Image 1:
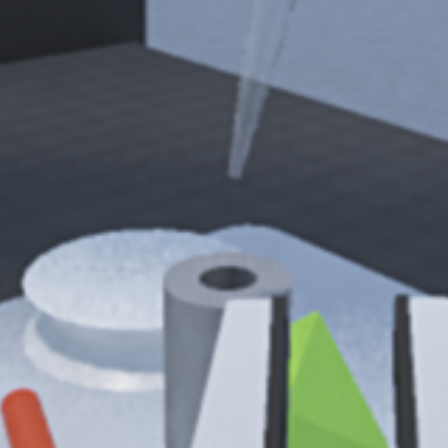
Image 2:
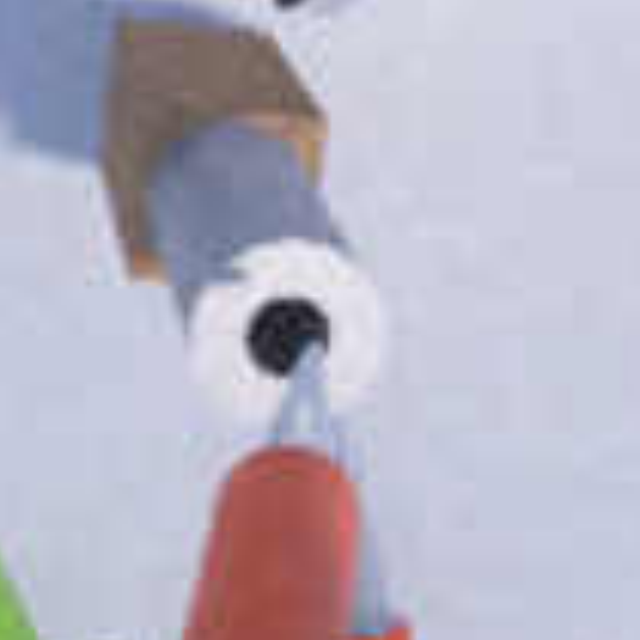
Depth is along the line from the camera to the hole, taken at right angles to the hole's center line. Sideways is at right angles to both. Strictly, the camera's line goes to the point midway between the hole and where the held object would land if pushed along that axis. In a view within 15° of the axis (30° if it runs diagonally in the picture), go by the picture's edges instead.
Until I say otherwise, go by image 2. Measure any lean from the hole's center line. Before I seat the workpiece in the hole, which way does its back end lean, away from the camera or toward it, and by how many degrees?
Toward the camera, by 5 degrees.
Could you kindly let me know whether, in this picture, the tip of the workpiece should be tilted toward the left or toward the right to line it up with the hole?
The tip should be tilted toward the left.
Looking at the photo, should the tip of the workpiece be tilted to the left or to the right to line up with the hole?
To the left.
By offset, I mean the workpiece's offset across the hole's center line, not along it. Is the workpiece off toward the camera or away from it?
toward
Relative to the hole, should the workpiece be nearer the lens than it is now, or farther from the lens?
Farther
